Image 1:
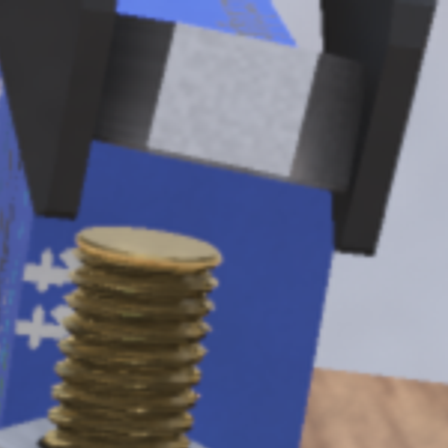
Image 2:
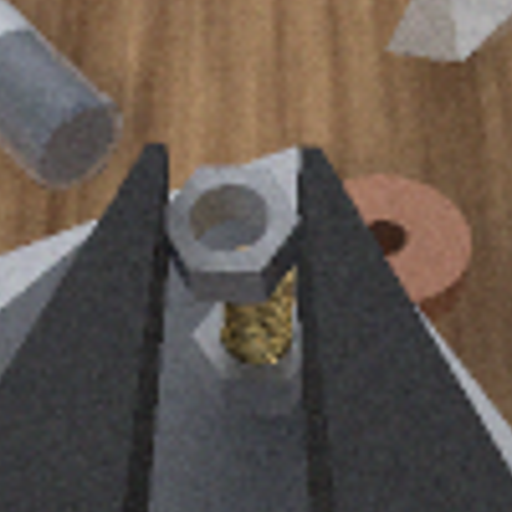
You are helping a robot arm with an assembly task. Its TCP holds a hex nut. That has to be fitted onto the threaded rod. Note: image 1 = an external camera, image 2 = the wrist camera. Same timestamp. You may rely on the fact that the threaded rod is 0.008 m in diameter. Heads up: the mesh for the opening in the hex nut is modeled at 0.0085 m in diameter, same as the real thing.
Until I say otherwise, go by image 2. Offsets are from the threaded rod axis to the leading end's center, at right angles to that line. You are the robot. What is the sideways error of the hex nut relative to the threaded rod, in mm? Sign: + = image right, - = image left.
-3 mm

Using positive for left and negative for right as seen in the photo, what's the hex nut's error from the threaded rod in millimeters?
+3 mm

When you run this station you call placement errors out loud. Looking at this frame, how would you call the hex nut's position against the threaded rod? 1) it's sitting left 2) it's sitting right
1

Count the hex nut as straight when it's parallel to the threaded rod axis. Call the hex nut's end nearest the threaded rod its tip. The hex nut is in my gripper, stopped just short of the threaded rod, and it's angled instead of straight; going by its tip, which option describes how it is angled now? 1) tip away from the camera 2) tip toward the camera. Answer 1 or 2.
1

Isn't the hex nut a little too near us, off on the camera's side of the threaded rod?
Yes

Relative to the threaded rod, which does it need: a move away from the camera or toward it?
away

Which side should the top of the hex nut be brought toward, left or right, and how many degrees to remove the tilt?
Right, 5°
